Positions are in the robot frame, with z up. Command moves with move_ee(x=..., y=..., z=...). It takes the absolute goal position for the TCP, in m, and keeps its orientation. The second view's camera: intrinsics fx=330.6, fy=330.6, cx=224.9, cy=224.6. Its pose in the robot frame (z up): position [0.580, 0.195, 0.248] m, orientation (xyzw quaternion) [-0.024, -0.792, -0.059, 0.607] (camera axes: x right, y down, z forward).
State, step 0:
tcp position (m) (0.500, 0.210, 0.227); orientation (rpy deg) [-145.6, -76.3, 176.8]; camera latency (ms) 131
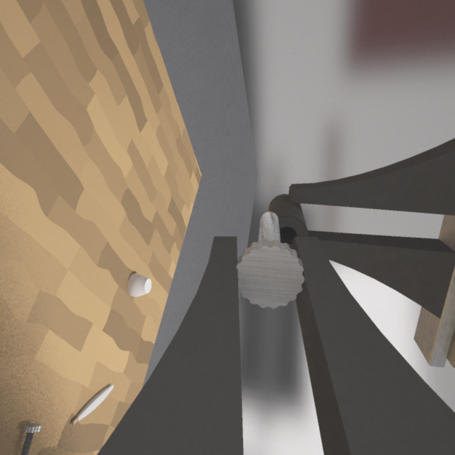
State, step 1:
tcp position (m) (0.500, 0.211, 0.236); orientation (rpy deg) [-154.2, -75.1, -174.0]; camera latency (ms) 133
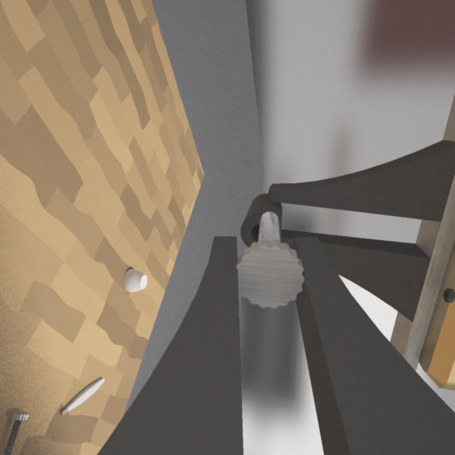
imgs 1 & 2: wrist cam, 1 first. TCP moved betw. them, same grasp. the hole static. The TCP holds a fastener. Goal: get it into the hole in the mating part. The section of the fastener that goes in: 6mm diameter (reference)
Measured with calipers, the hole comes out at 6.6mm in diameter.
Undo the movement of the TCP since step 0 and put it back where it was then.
move_ee(x=0.500, y=0.210, z=0.227)

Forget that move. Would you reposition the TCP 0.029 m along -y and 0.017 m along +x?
move_ee(x=0.517, y=0.182, z=0.236)
